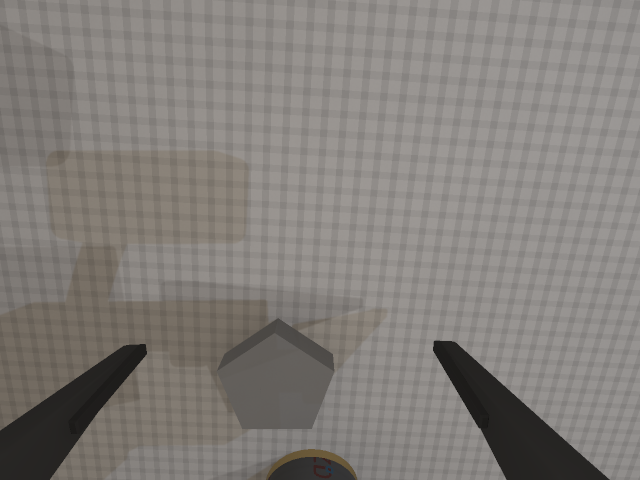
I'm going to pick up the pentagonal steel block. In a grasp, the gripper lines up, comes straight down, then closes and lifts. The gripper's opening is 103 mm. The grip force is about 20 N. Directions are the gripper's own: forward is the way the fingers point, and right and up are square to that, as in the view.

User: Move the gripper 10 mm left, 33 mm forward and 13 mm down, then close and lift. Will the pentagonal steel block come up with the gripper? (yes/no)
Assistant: no

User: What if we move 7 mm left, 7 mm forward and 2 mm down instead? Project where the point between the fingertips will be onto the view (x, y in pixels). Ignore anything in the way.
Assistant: (274, 343)

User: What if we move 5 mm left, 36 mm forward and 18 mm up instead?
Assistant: (284, 267)

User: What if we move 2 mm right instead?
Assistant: (296, 346)

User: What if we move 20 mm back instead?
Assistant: (285, 383)

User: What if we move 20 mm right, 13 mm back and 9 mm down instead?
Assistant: (349, 392)

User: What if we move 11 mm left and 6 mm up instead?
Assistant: (259, 332)
